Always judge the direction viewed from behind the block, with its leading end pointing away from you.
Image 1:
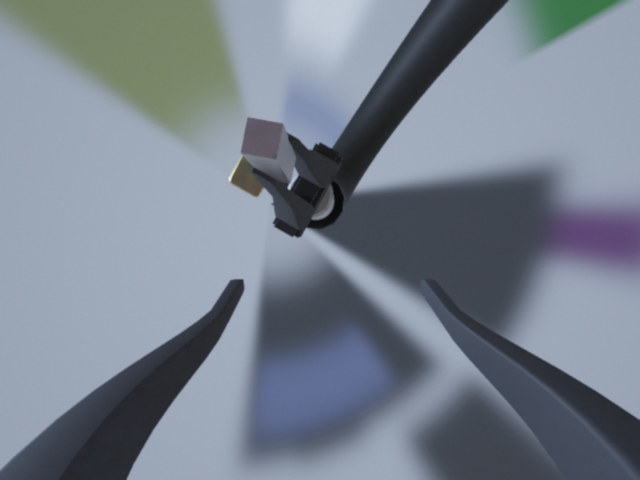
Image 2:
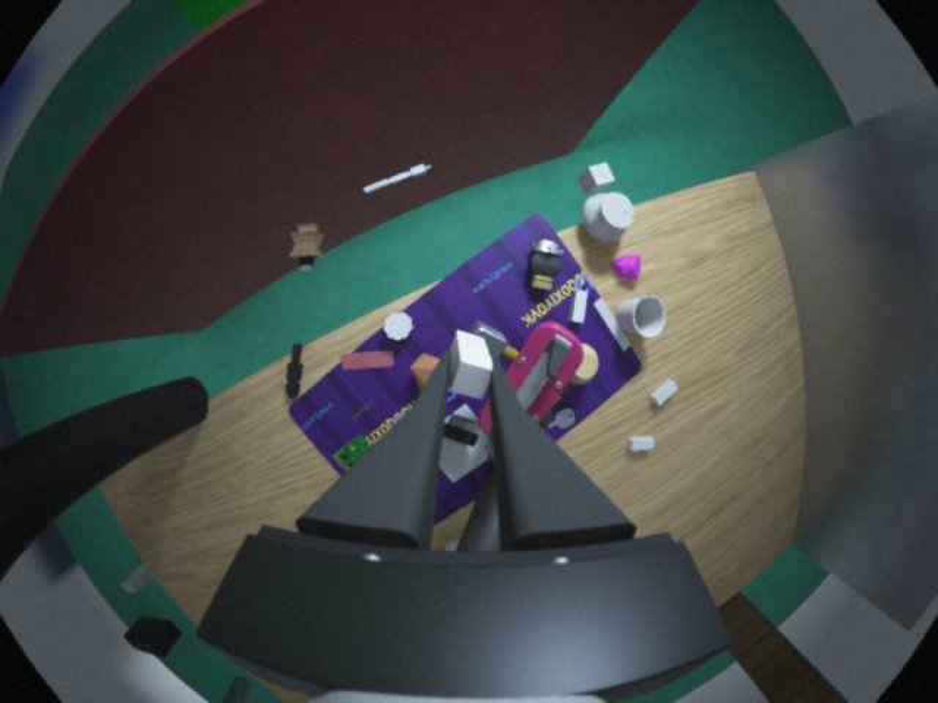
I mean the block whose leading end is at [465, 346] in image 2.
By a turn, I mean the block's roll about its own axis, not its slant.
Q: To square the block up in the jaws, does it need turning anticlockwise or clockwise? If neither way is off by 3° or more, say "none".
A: Anticlockwise
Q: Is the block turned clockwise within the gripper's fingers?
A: Yes
